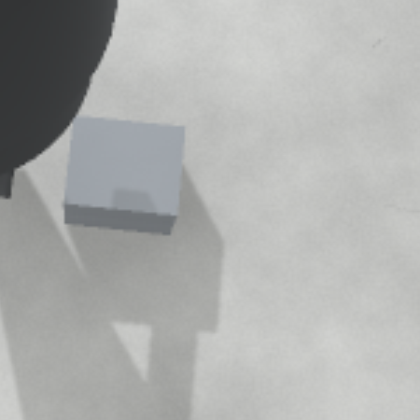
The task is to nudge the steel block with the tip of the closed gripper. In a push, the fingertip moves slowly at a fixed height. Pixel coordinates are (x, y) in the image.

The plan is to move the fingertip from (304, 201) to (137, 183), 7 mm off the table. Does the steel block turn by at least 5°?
No.
